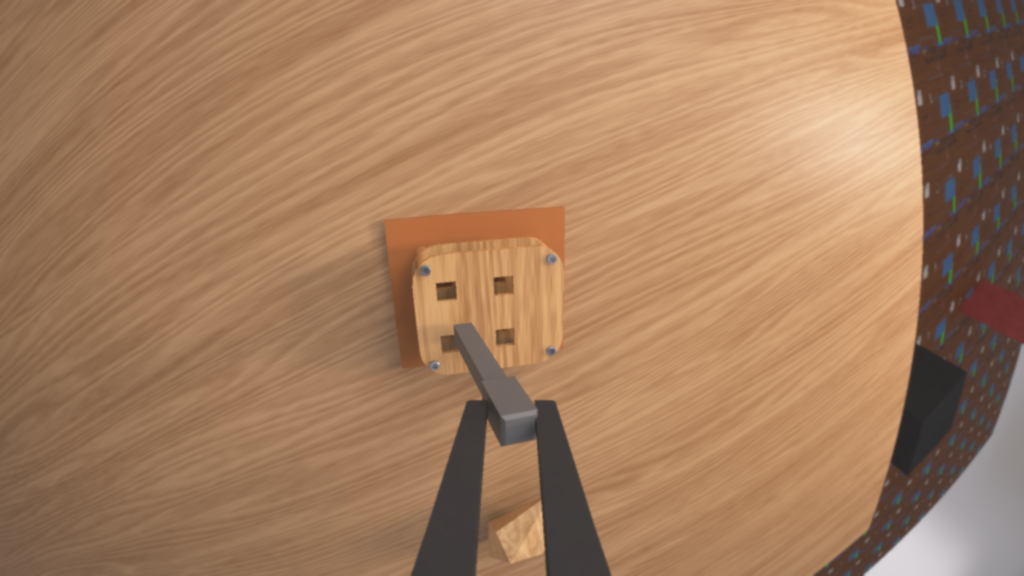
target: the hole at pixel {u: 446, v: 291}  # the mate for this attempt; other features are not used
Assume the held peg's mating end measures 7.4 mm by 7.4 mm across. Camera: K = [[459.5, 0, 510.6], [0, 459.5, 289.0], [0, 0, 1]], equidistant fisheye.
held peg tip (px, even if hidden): (462, 331)
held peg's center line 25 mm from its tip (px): (478, 358)
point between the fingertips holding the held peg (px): (511, 405)
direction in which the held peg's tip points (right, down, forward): [-0.31, -0.30, 0.90]
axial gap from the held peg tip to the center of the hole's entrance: 4 mm
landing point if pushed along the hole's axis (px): (461, 327)
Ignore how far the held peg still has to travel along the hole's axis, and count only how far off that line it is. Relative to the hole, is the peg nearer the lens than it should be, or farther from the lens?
Farther
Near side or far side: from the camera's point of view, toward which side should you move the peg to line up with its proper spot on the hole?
Near side
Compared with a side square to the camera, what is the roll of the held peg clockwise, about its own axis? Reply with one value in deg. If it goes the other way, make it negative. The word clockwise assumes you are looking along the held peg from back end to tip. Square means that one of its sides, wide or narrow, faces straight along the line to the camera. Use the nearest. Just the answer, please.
+25
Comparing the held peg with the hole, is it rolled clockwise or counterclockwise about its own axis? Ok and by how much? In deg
2 degrees clockwise
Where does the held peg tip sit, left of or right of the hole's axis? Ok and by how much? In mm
2 mm right
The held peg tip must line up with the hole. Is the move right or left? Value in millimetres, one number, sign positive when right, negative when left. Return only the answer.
-2
